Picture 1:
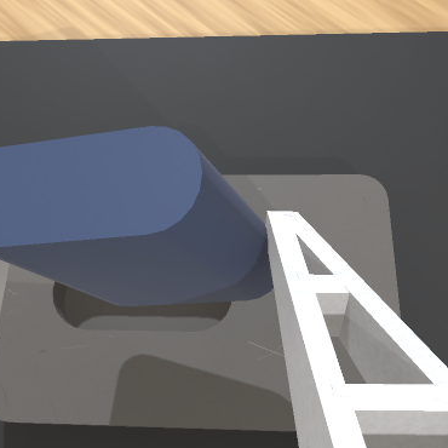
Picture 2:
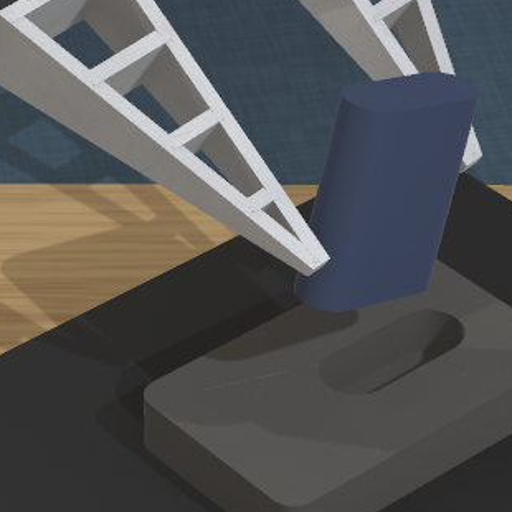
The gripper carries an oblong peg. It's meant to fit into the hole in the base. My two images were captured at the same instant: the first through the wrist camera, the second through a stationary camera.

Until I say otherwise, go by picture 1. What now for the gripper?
Swing the oblong peg's upper end 16 degrees to the right, pivoting on its leading end. Move the oblong peg 10.9 mm to the left. Then guide it straight in.
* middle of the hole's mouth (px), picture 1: (141, 291)
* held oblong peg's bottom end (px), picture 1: (185, 265)
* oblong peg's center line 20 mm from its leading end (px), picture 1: (144, 239)
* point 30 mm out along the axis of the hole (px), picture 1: (122, 260)
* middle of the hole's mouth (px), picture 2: (392, 351)
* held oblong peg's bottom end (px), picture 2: (361, 287)
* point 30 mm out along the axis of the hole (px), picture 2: (397, 245)
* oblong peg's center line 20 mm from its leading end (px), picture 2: (382, 206)
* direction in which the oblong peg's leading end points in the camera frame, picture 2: [-0.18, 0.87, 0.46]
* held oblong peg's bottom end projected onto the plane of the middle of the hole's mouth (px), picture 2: (358, 372)
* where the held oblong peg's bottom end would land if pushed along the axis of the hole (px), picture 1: (191, 289)
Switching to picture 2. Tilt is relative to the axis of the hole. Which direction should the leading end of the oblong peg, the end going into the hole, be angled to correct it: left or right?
right
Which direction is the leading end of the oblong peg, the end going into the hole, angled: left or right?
left
